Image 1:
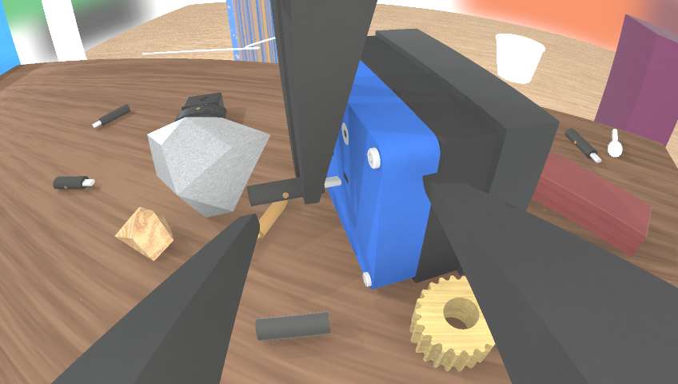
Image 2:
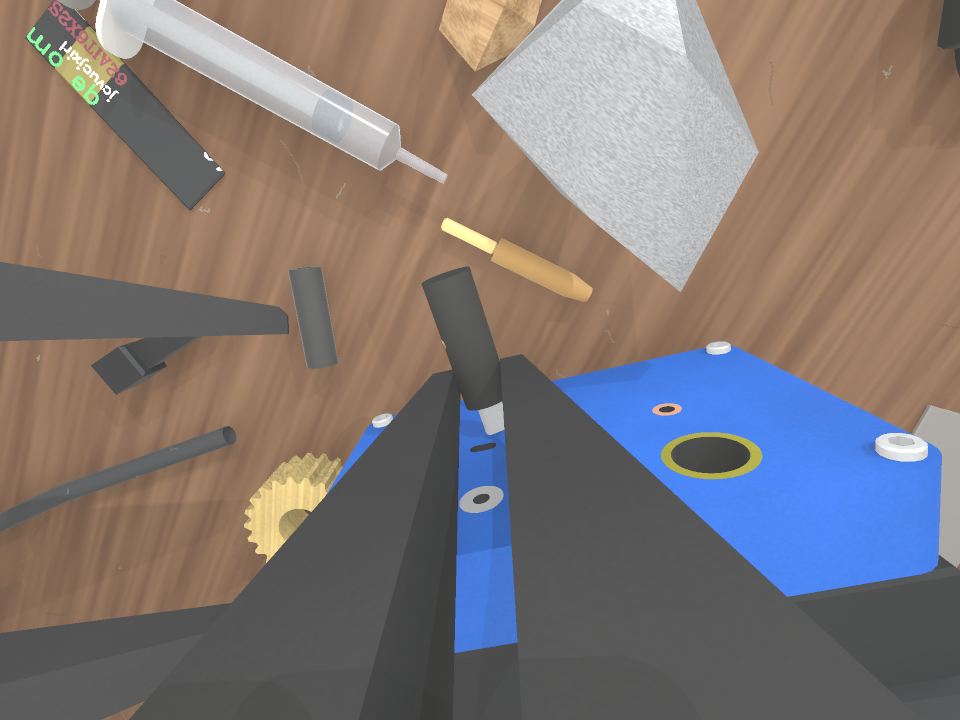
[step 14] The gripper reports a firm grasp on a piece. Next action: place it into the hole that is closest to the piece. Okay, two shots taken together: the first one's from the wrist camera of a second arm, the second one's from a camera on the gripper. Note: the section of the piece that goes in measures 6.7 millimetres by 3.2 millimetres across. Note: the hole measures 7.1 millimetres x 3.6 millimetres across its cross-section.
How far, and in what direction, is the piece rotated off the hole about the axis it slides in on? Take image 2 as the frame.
15 degrees counterclockwise
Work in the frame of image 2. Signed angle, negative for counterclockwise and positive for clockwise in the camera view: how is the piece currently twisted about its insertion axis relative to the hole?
-15°
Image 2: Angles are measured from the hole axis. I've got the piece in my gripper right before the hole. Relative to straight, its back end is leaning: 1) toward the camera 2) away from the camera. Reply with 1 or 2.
1
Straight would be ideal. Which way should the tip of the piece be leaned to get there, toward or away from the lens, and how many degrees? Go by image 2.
Toward the lens, 5°
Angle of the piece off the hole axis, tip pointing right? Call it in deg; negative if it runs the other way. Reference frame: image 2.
+4
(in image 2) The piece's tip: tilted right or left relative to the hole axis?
Right
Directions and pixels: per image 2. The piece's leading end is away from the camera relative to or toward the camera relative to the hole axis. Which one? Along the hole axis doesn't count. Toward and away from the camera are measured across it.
Away
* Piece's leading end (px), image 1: (338, 180)
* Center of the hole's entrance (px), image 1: (345, 177)
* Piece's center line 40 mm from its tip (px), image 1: (256, 194)
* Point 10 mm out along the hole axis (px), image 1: (325, 181)
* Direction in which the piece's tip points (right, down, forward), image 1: [0.93, -0.17, 0.31]
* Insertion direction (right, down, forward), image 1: [0.96, -0.20, 0.20]
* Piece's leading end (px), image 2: (497, 429)
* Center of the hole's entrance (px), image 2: (483, 447)
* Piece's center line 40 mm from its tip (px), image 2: (450, 288)
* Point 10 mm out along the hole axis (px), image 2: (474, 412)
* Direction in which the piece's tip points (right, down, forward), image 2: [0.30, 0.89, 0.35]
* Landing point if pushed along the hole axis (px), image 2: (499, 436)
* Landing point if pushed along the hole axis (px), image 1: (343, 179)
